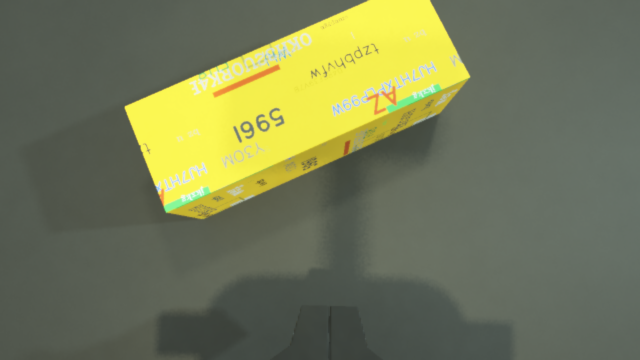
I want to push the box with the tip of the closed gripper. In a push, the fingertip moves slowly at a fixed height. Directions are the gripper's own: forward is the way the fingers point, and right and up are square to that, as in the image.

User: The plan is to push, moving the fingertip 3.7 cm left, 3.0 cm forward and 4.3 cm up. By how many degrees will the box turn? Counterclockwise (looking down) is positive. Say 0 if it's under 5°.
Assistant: -22

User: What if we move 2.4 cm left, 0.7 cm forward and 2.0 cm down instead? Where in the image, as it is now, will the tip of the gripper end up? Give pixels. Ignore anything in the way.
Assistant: [256, 347]

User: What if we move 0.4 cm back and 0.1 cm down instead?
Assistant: [329, 333]

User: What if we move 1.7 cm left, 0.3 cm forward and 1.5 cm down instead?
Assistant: [273, 347]

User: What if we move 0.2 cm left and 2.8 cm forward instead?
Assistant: [325, 262]
